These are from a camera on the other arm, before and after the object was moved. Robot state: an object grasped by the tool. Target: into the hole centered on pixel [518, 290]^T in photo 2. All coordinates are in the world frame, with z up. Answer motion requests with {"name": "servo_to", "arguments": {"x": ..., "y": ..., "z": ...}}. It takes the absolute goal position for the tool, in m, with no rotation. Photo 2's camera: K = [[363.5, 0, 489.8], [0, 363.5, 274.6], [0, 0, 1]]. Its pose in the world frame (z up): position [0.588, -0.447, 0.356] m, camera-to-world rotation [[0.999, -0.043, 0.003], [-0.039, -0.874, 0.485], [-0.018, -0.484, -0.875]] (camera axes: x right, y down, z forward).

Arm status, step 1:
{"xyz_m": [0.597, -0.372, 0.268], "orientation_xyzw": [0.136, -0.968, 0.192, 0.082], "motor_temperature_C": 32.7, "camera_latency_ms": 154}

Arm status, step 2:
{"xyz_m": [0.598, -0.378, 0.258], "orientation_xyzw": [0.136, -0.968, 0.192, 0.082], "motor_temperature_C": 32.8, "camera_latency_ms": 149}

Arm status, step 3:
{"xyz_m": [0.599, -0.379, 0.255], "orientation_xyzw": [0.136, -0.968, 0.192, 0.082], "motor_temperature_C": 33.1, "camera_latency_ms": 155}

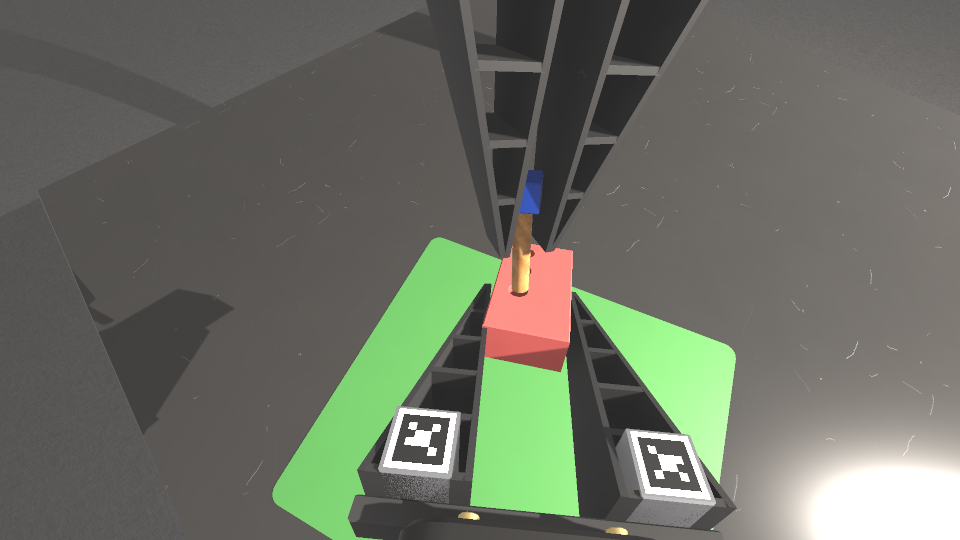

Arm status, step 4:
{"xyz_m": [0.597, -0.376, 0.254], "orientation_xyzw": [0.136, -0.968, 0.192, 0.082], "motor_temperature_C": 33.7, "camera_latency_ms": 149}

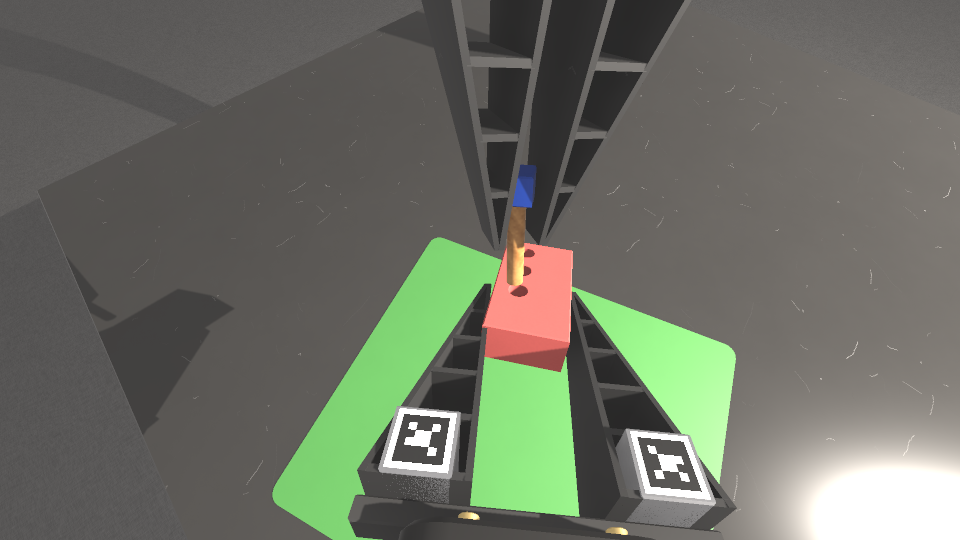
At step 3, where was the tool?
[0.599, -0.379, 0.255]
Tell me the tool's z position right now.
0.254
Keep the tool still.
{"name": "servo_to", "arguments": {"x": 0.597, "y": -0.376, "z": 0.254}}
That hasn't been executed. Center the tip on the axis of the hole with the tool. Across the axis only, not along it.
{"name": "servo_to", "arguments": {"x": 0.600, "y": -0.371, "z": 0.252}}
